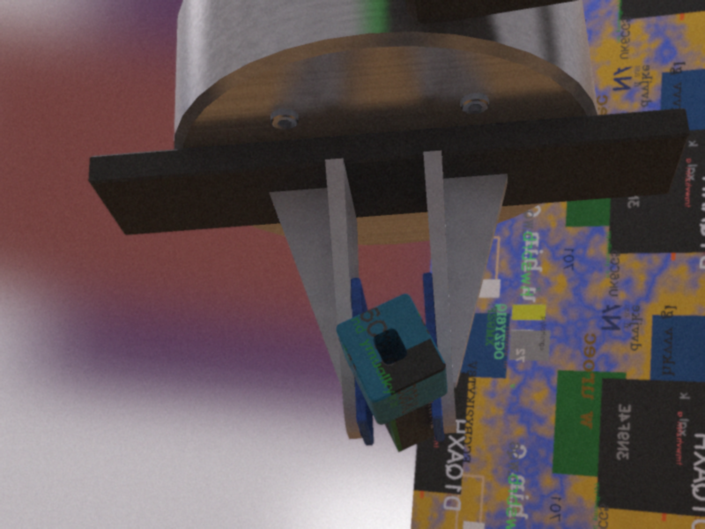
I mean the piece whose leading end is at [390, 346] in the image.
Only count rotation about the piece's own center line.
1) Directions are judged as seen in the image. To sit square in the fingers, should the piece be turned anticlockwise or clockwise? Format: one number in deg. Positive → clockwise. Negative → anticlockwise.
22
